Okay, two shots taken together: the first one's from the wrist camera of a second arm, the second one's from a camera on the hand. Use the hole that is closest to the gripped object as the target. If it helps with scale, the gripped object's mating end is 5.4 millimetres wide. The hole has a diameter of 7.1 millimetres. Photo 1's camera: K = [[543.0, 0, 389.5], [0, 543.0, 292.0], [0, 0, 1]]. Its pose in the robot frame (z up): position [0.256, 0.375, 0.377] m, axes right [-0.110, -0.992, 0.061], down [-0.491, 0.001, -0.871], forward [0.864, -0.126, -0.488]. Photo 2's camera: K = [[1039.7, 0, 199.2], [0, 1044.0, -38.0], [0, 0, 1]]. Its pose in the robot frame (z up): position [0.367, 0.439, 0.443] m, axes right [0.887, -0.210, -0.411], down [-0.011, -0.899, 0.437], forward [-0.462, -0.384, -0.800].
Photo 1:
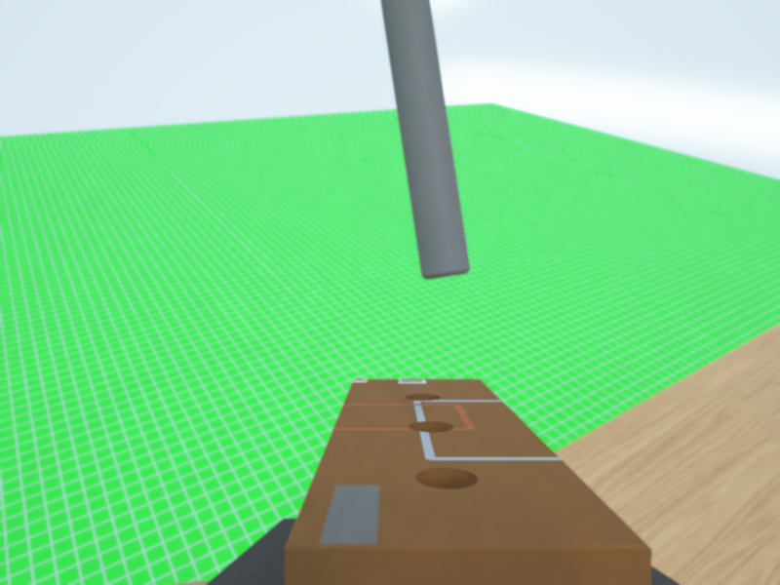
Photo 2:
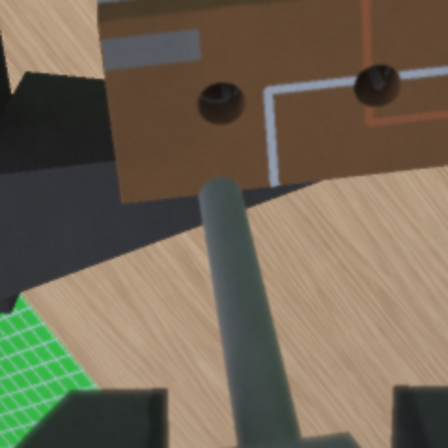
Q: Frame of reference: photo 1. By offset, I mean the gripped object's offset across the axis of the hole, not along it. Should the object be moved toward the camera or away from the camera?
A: away from the camera
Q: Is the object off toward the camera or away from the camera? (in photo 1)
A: toward the camera
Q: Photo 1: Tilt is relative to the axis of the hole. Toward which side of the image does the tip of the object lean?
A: Right
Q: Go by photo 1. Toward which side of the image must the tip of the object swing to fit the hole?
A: Left
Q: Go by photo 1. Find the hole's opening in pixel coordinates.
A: (446,477)
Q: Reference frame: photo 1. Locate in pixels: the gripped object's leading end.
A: (446,276)
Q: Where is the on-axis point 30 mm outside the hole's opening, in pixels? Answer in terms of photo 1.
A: (446,215)
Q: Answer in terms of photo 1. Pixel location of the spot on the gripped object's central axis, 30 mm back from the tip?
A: (406,8)
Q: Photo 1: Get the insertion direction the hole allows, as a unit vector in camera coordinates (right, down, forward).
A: [0.00, 1.00, 0.01]
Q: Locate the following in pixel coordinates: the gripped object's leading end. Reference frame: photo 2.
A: (220,195)
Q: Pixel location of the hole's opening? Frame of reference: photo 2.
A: (221,103)
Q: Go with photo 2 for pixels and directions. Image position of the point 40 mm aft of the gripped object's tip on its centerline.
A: (261,400)
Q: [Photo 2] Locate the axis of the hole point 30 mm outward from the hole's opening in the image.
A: (244,229)
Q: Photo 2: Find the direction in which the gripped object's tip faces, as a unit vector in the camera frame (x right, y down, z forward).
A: [-0.07, -0.24, 0.97]
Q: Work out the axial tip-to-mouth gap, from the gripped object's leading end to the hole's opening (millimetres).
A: 22.9 mm
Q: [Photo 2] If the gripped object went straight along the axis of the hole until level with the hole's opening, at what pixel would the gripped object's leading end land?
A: (206,103)
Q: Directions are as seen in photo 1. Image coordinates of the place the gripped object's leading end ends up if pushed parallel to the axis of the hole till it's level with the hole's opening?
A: (446,484)
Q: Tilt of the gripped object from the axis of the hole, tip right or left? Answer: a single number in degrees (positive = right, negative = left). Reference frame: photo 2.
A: -1
